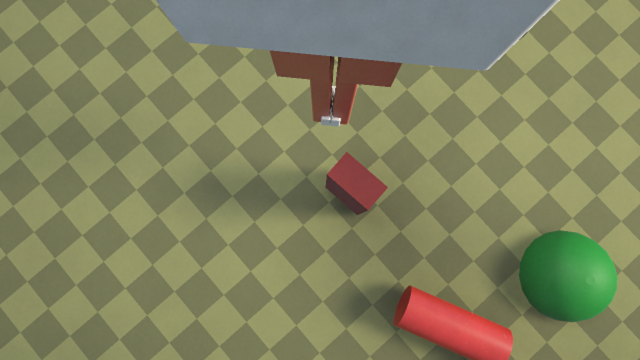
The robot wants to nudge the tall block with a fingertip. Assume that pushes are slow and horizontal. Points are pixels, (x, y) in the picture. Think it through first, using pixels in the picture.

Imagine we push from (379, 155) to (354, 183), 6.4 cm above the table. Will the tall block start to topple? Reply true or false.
Center of mass: (352, 187)
The push is 6.4 cm up, and the edge of the base is 0.9 cm past the center of mass.
Tipping takes table friction over about 0.1, and most tables have more.
Answer: true
